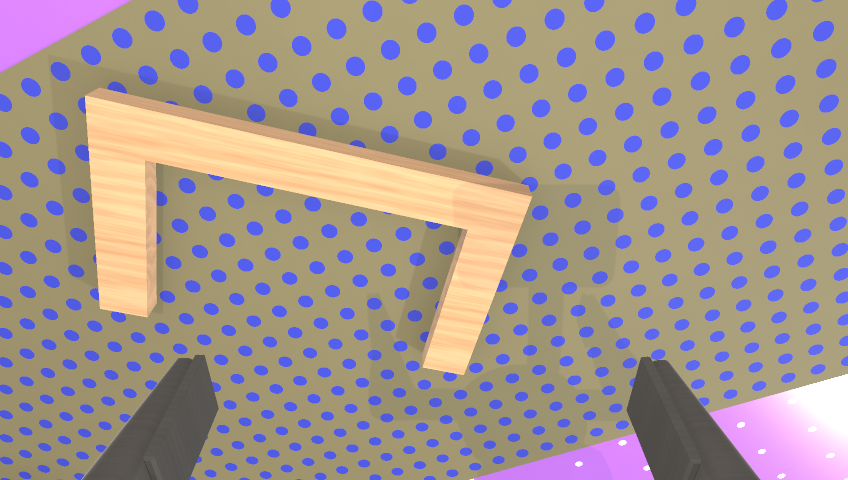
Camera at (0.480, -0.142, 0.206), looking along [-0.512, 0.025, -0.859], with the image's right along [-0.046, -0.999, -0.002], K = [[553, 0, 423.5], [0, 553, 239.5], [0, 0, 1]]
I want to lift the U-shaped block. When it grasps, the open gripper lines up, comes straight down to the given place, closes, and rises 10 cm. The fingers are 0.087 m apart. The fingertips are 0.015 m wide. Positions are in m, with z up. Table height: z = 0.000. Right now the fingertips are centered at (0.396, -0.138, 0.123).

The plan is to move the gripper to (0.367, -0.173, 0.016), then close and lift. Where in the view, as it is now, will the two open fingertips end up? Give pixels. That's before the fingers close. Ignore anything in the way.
(404, 235) and (623, 236)

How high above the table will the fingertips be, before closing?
0.016 m

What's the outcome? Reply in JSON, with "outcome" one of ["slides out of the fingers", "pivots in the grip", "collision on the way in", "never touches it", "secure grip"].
{"outcome": "never touches it"}
